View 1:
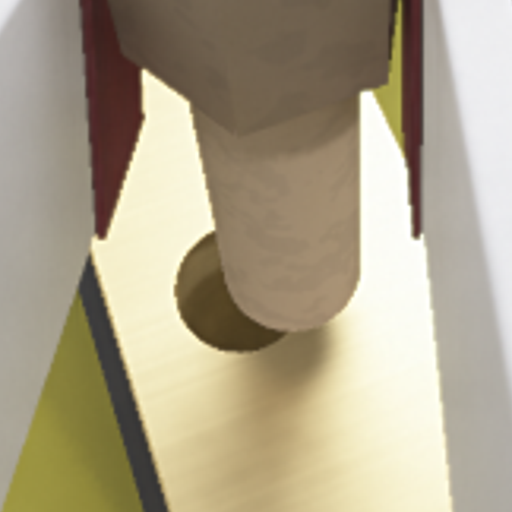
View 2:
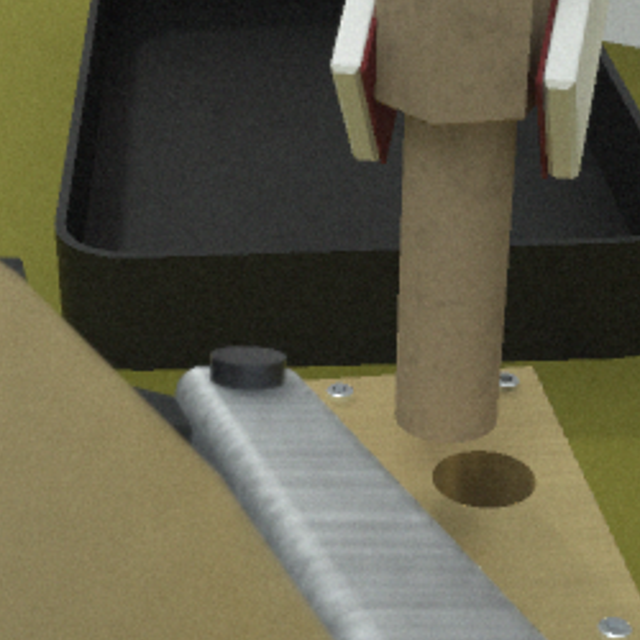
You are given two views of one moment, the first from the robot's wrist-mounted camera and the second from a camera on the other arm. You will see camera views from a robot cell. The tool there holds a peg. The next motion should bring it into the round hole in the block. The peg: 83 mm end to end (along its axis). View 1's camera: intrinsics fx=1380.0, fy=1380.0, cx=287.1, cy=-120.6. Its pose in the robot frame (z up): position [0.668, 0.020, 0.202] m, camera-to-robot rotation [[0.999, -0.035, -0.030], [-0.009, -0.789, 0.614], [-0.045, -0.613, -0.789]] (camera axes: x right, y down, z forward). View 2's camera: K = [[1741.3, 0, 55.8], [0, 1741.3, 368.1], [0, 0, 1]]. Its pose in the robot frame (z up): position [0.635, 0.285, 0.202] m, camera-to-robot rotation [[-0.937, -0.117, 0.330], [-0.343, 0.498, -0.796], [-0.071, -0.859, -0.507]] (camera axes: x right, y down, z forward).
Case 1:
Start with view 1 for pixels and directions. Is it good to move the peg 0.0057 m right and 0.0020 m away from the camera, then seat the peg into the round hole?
No. That move goes the wrong way. Shift the peg 0.0057 m left and 0.0020 m away from the camera. Then push it straight in.
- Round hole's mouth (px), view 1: [241, 286]
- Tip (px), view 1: [292, 262]
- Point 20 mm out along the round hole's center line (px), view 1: [226, 206]
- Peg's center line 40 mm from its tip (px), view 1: [271, 60]
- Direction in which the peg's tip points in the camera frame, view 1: [0.04, 0.61, 0.79]
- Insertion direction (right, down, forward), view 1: [0.04, 0.61, 0.79]
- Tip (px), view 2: [445, 415]
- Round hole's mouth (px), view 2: [483, 478]
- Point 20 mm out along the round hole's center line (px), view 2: [491, 356]
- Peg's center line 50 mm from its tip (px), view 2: [462, 80]
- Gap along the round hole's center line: 0.0089 m
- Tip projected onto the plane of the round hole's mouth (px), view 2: [443, 468]
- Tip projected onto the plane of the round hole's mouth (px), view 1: [296, 295]
